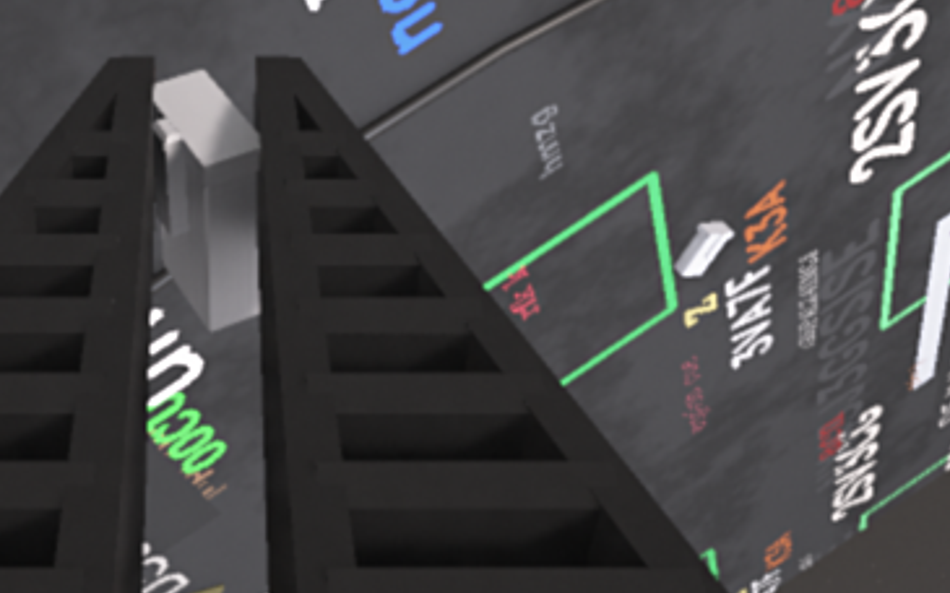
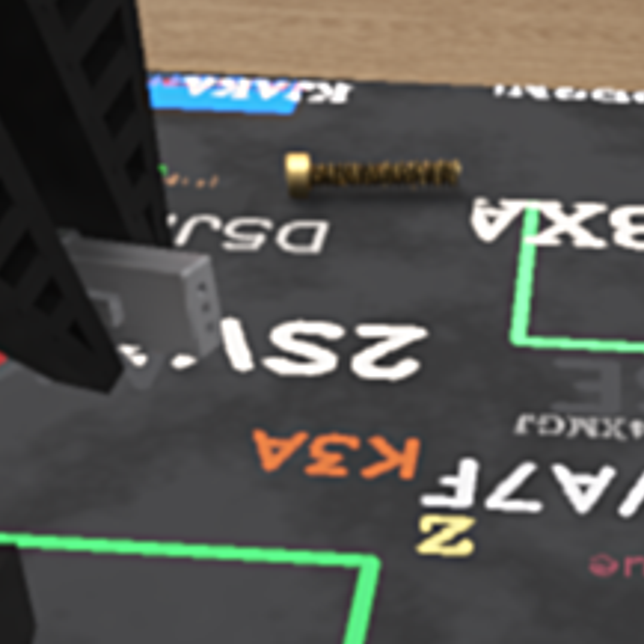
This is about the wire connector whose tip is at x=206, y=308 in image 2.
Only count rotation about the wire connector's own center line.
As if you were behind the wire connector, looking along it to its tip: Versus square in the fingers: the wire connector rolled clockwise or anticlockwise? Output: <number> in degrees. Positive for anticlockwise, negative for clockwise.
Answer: 26
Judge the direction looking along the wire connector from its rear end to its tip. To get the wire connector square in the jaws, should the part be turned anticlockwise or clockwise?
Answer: Clockwise
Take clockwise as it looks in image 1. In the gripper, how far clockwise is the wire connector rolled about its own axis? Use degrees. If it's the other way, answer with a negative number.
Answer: -26
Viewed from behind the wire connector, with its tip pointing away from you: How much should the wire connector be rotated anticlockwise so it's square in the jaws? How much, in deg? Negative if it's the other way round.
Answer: -26
